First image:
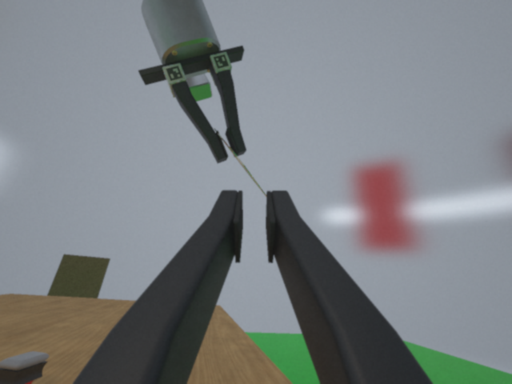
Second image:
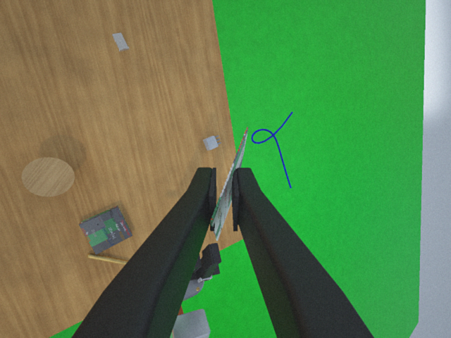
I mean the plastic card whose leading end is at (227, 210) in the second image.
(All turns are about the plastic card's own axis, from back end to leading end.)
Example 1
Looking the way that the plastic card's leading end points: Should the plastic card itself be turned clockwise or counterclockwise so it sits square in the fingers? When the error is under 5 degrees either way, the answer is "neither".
counterclockwise

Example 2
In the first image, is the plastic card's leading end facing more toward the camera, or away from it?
toward

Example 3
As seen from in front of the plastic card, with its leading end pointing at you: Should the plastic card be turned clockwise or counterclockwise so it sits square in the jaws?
clockwise

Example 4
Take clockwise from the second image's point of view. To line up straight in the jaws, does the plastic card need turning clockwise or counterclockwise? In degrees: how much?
counterclockwise, 20 degrees

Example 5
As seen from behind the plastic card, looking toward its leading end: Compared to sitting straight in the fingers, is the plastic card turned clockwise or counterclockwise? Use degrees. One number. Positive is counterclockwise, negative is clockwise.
-20
